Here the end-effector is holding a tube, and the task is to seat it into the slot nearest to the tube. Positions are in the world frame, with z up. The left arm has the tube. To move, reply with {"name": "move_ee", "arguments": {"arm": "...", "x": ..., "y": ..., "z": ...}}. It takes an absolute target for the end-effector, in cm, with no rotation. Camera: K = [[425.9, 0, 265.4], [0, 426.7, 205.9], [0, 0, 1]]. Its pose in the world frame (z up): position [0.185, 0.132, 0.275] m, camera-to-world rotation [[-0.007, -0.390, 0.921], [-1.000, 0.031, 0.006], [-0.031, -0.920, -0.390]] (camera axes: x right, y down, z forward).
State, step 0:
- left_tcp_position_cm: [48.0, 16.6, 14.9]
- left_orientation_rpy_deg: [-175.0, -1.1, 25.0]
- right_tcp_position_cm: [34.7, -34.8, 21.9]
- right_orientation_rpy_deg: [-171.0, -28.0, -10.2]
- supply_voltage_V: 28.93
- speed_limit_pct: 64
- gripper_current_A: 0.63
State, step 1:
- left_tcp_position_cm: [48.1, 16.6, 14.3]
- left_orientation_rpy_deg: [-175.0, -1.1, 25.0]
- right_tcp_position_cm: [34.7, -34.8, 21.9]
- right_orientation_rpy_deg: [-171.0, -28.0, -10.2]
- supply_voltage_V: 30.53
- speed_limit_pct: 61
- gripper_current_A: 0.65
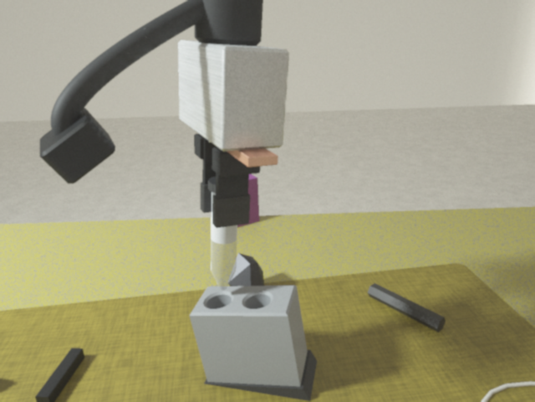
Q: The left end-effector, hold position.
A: {"name": "move_ee", "arguments": {"arm": "left", "x": 48.1, "y": 16.6, "z": 14.3}}
